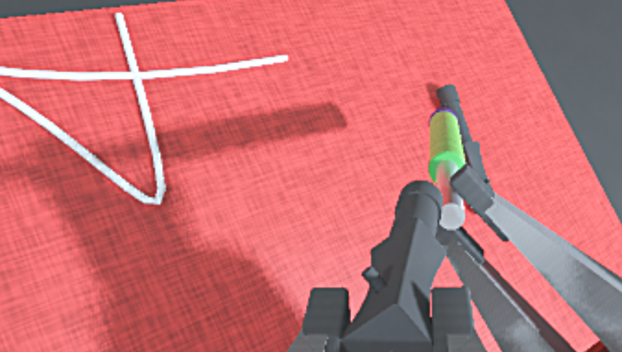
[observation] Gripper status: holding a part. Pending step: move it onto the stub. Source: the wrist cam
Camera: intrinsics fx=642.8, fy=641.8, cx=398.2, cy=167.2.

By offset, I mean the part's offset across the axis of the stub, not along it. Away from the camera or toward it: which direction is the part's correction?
Away from the camera.
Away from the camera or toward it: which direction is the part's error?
Toward the camera.
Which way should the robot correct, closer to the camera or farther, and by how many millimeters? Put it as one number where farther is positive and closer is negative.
+5.0 mm
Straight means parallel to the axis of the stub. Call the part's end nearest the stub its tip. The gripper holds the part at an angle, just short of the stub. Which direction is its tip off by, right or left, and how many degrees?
Right, 3.1 degrees
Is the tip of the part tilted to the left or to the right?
The tip is tilted to the right.
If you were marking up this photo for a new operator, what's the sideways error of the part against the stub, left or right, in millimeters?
Left, 8.4 mm
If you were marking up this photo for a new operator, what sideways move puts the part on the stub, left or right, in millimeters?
Right, 8.4 mm
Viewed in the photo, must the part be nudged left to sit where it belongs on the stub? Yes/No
No
